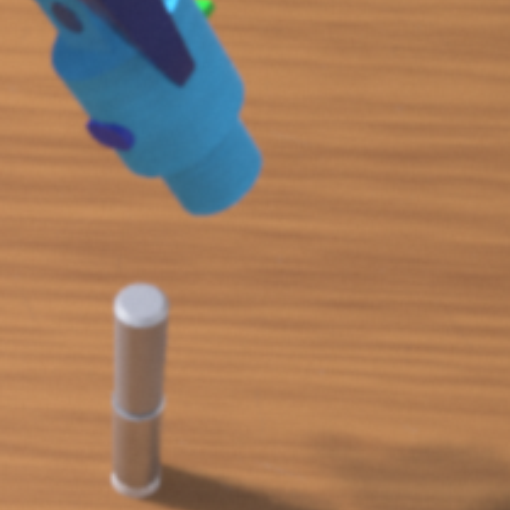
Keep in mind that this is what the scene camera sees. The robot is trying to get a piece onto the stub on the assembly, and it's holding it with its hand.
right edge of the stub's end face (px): (163,302)
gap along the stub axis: 31 mm
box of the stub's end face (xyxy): [120, 284, 163, 317]
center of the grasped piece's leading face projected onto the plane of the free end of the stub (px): (212,253)
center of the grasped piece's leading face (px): (220,179)
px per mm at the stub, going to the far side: 2.5
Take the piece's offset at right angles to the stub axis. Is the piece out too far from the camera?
Yes
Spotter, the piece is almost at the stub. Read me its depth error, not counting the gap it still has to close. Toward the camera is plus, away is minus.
-21 mm
